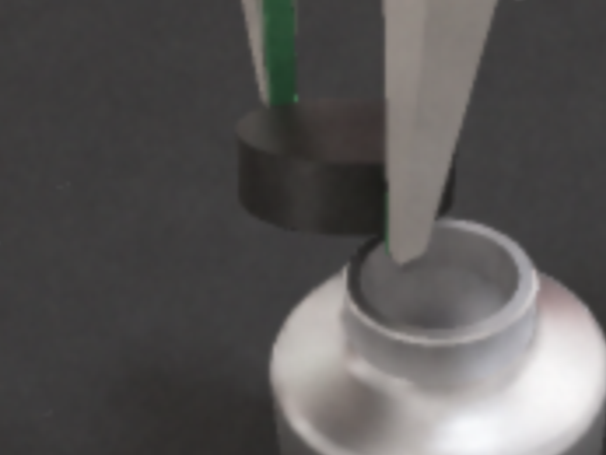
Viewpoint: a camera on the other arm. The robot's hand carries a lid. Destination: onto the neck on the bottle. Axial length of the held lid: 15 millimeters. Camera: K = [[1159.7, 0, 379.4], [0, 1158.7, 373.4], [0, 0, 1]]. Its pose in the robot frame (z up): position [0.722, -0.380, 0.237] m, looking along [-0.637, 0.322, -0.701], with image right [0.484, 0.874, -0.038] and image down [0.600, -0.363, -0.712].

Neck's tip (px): [439, 275]
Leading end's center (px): [346, 196]
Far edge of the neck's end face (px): [434, 219]
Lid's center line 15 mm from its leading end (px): [347, 129]
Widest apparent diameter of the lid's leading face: 214 px
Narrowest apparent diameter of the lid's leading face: 74 px
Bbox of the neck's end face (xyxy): [346, 219, 532, 338]
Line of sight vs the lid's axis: 70 degrees
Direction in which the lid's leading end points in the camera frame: [-0.03, 0.88, 0.48]
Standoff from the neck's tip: 9.6 mm
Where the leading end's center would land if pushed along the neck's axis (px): [348, 231]

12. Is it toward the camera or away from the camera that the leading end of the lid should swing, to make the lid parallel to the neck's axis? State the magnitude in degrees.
Away, 16 degrees

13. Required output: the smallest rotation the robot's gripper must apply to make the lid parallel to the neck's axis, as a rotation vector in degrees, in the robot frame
[11, 12, 0]

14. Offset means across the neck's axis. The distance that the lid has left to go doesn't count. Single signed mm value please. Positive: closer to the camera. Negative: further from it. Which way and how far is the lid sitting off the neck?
-16.7

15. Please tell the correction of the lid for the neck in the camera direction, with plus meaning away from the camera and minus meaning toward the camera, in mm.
-16.7 mm

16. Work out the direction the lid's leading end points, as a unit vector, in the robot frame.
[0.21, -0.19, -0.96]

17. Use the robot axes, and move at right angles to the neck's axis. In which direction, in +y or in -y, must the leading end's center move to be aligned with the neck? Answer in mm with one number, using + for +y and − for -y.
9.3

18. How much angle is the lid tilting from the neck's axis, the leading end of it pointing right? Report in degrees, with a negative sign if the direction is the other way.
-4

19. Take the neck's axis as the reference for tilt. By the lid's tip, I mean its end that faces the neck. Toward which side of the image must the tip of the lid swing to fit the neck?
Right

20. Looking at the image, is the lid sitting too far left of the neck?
Yes

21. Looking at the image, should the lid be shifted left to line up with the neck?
No
